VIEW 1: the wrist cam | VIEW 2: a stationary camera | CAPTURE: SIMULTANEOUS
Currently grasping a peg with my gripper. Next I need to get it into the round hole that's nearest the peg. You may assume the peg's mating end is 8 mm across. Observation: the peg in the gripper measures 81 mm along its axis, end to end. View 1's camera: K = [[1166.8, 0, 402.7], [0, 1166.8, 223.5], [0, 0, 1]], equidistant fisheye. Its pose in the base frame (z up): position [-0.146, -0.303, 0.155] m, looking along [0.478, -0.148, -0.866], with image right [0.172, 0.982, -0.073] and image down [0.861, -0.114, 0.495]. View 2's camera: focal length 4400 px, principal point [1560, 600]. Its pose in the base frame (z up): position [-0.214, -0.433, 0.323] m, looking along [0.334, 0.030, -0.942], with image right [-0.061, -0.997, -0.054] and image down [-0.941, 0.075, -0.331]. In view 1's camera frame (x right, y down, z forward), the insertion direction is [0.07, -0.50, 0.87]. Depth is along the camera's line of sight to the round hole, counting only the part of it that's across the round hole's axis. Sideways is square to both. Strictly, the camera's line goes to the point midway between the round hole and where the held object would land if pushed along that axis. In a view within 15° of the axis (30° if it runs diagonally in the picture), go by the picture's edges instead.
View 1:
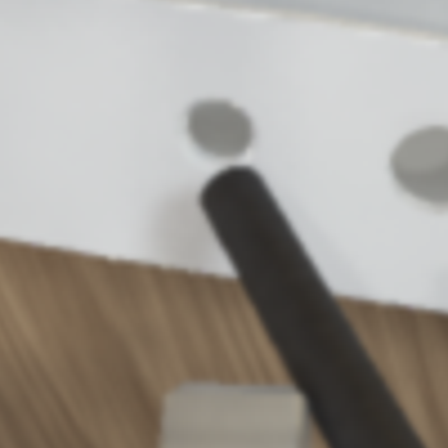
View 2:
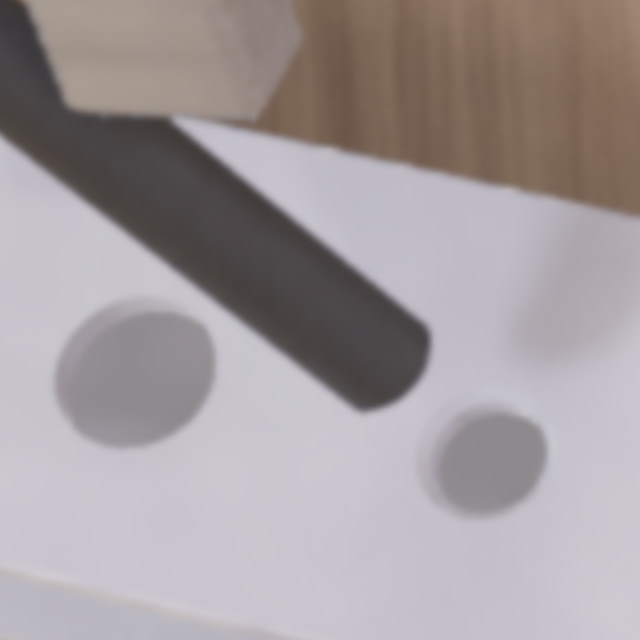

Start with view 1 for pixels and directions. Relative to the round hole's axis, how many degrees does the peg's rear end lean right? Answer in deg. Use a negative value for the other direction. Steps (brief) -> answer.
Leading end at [229, 188]
30 mm back along its center line: [329, 366]
If it were straight, that would be at [167, 336]
The difference has a component of 163.8 px right
At about 10.25 px/mm, that's 163.8 / 10.25 = 16.0 mm
Its rear end leans asin(16.0 / 30) = 32° that way, so its leading end points left
Final answer: 32
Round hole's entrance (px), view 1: [216, 135]
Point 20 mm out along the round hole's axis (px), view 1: [178, 214]
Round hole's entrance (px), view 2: [485, 453]
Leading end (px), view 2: [397, 373]
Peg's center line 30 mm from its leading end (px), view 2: [84, 126]
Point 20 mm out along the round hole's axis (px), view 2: [403, 348]
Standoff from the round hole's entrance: 10.5 mm
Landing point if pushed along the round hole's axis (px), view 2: [441, 427]
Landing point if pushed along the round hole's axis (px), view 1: [246, 149]
